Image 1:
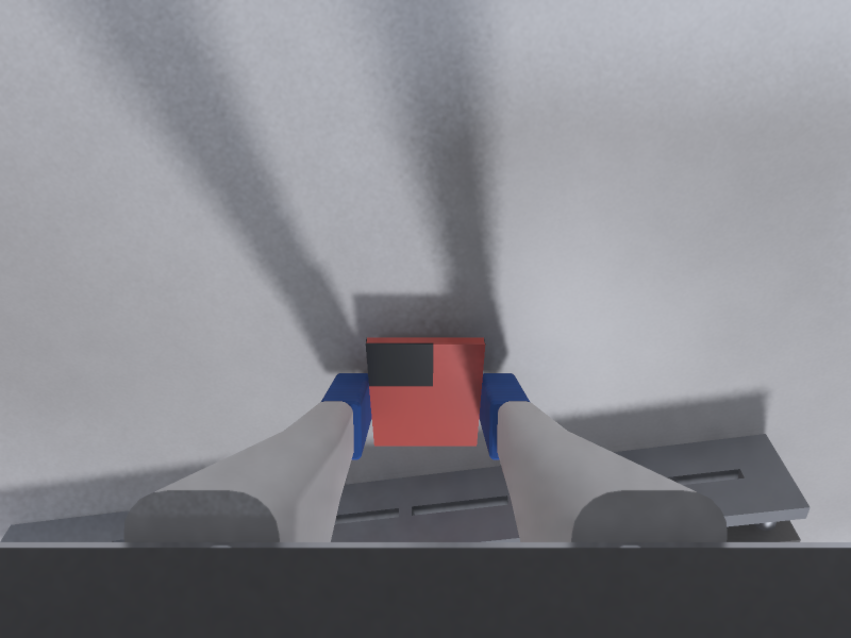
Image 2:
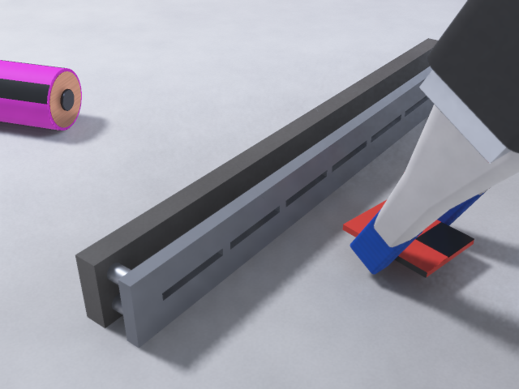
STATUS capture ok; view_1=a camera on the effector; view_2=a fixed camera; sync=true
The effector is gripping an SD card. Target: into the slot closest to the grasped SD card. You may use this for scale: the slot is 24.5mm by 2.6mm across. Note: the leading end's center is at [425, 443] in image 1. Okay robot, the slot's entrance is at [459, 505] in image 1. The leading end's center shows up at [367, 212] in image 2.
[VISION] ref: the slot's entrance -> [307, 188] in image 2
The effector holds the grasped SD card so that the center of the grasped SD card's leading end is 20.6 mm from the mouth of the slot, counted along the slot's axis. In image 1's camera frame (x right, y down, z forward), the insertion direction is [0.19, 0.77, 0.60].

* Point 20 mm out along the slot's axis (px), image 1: [445, 455]
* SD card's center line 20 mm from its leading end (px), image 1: [425, 382]
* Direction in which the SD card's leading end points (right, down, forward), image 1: [0.00, 0.78, 0.62]
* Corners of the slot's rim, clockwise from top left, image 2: [285, 200], [327, 170], [326, 176], [285, 207]
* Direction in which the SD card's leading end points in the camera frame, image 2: [-0.66, -0.40, 0.63]
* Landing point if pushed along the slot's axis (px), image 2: [314, 191]
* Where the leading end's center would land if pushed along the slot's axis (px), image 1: [440, 494]
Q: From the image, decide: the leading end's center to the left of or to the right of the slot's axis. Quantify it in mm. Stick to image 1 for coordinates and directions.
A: 3.8 mm left
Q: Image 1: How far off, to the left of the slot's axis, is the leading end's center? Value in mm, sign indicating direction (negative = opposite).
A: 3.8
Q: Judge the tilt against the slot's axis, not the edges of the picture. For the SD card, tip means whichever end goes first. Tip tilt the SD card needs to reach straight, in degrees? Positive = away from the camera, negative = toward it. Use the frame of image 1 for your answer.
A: -3°
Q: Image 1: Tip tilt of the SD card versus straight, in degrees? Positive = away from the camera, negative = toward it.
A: +3°
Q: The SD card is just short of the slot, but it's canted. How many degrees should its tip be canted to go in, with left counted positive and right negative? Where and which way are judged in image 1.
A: -11°
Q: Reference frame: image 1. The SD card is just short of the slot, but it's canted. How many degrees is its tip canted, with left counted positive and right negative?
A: +11°
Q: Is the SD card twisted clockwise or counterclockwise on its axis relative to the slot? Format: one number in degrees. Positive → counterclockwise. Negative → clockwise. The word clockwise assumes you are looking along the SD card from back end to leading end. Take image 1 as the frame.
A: 0
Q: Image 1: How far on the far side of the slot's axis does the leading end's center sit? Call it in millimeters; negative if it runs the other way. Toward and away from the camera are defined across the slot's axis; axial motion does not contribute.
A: 4.7
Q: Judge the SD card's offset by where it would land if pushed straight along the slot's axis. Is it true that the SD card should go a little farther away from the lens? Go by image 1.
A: No
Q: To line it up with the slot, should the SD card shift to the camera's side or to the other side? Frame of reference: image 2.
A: the camera's side
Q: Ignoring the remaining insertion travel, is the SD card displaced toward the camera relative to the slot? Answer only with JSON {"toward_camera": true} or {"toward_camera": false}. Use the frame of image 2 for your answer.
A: {"toward_camera": false}
